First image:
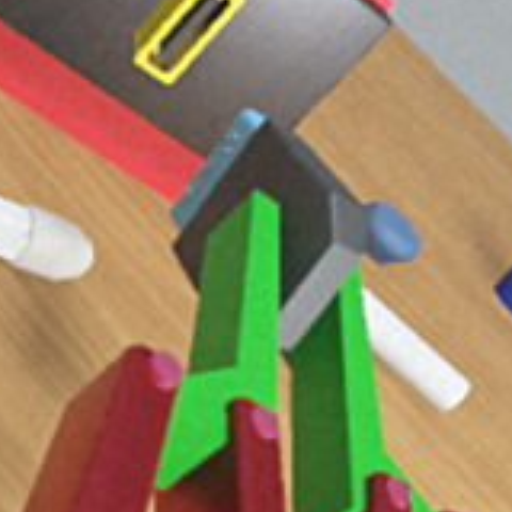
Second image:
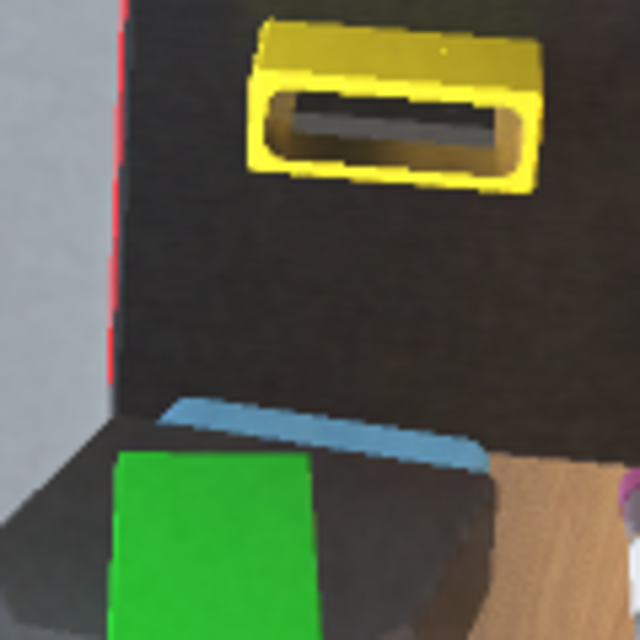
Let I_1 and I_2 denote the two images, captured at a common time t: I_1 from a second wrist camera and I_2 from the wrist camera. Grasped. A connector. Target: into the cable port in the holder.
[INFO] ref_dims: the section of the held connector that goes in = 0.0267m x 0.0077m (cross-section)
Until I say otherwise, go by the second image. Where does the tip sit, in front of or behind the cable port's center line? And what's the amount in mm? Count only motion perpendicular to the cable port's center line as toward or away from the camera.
In front, 0.1 mm
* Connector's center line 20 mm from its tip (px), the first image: (256, 221)
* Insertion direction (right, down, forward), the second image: [0.10, -0.37, 0.93]
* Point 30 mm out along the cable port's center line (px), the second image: (382, 258)
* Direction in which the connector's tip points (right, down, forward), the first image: [-0.38, -0.35, 0.85]
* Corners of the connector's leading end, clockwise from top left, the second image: (171, 392), (493, 442), (485, 533), (167, 481)
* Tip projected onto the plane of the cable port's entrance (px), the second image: (364, 129)
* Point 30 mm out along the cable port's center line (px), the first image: (196, 87)
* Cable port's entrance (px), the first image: (188, 30)
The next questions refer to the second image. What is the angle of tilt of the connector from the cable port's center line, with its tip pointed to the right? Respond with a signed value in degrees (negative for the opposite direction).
12
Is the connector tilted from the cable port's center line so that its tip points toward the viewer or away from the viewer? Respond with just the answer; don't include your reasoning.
Away
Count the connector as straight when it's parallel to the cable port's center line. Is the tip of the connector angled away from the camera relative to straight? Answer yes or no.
yes
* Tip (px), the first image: (219, 169)
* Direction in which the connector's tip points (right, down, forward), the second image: [0.29, -0.19, 0.94]
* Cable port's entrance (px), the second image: (393, 133)
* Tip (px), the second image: (326, 462)
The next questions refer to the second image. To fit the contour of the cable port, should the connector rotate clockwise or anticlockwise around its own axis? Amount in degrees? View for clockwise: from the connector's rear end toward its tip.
Clockwise, 2°
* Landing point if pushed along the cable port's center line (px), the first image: (197, 22)
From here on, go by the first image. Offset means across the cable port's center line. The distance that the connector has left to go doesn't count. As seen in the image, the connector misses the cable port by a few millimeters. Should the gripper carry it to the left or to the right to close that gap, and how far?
To the left, 2.3 mm
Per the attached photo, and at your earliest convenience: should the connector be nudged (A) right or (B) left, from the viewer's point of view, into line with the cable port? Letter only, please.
B
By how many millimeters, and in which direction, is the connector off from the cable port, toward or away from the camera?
2.0 mm toward the camera
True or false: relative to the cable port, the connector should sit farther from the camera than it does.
True
